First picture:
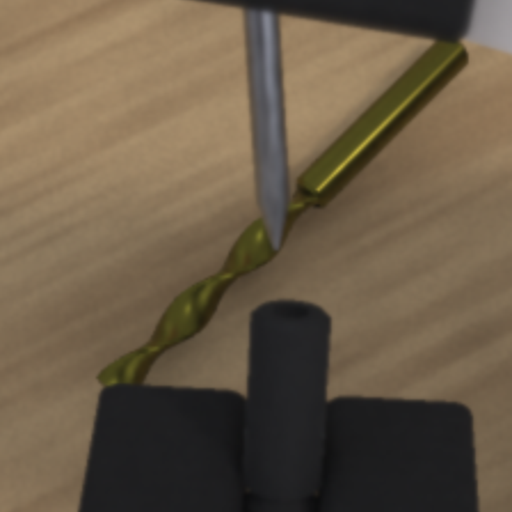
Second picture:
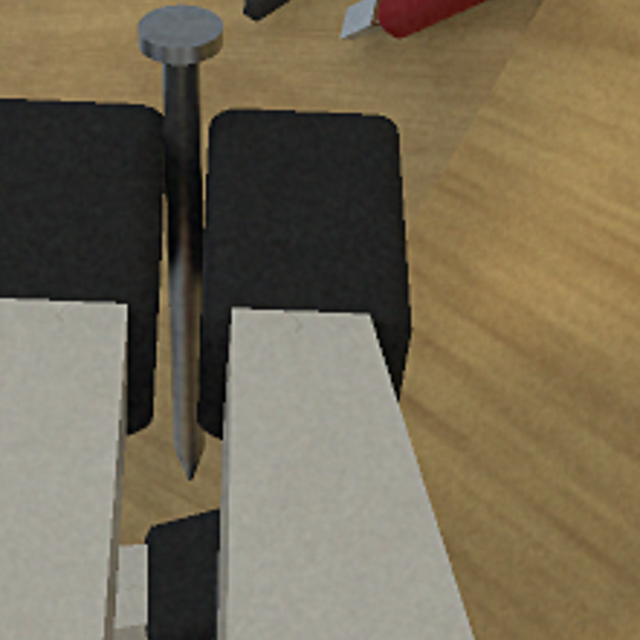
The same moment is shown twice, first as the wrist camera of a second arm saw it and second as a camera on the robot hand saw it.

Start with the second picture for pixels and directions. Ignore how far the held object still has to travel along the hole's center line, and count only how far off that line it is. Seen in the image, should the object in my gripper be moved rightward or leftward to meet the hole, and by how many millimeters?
Rightward, 4.3 mm
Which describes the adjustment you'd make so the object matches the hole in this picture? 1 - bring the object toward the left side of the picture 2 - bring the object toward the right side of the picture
2
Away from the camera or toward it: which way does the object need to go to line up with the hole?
toward
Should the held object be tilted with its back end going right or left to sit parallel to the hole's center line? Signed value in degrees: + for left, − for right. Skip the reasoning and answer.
-2
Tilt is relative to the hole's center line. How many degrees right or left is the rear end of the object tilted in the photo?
2° left.
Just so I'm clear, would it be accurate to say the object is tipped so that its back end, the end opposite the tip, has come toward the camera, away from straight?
No
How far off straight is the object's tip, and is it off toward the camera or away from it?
6°, toward the camera
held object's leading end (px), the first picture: [276, 249]
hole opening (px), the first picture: [291, 311]
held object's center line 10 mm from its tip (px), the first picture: [265, 77]
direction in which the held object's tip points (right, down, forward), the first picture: [0.05, 0.91, 0.41]
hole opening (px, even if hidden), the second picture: [257, 547]
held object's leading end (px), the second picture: [190, 479]
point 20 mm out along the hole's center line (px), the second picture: [268, 320]
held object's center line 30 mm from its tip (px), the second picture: [181, 58]
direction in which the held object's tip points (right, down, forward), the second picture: [0.02, 0.83, 0.56]
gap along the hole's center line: 0.52 cm
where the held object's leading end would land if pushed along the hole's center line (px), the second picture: [189, 533]
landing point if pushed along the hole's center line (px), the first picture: [272, 333]
